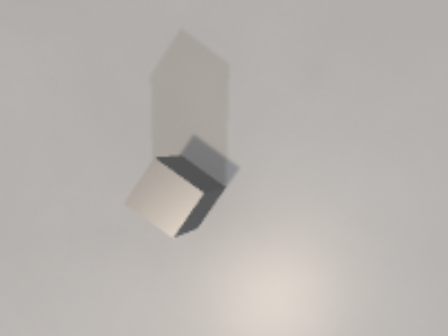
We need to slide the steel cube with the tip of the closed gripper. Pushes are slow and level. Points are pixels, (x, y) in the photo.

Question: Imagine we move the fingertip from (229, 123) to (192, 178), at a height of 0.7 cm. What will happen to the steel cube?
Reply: It slides along with almost no turn.
